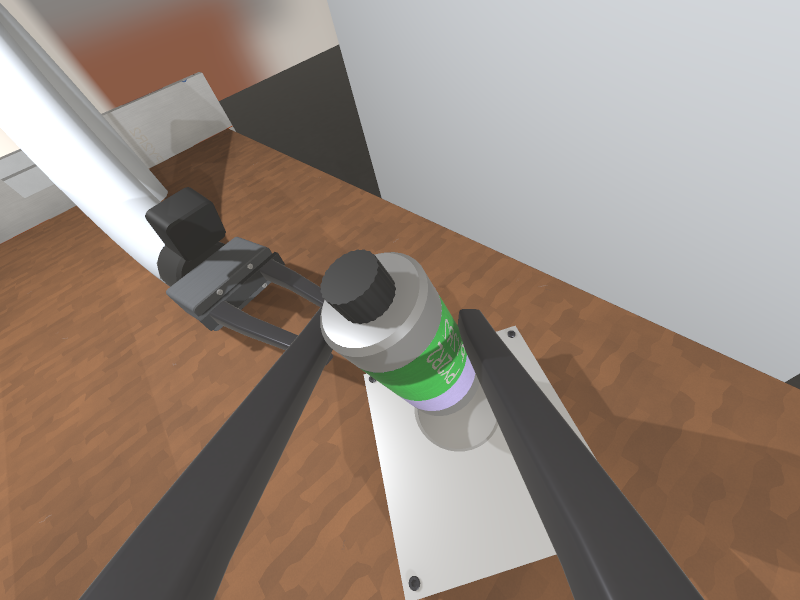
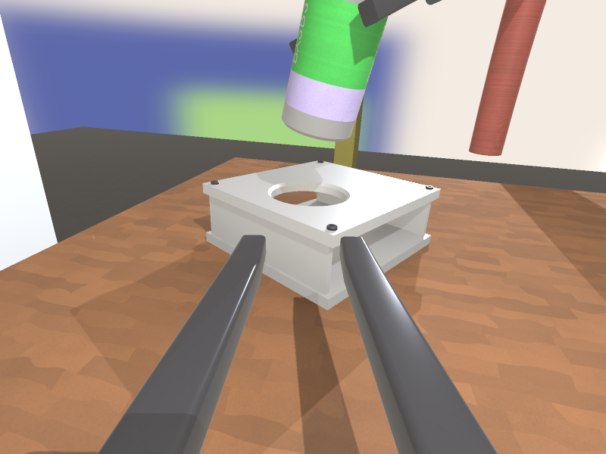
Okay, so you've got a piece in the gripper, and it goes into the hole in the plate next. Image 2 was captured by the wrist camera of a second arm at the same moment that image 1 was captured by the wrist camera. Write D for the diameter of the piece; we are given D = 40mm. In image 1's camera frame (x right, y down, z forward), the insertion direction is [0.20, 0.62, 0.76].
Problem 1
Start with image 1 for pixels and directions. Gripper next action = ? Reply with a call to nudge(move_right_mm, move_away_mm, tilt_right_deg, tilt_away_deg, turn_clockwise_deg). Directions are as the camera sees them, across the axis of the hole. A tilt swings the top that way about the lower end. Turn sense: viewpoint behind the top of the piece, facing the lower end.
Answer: nudge(4.7, -1.5, 13, 3, 0)
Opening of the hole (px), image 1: [456, 405]
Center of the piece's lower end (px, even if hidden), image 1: [441, 376]
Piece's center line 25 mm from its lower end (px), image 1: [423, 357]
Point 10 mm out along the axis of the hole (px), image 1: [455, 399]
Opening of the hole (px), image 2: [308, 192]
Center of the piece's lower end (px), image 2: [315, 129]
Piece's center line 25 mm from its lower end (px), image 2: [327, 82]
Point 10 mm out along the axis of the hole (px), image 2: [309, 176]
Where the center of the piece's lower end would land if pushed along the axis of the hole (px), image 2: [311, 194]
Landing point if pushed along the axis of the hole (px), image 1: [447, 404]
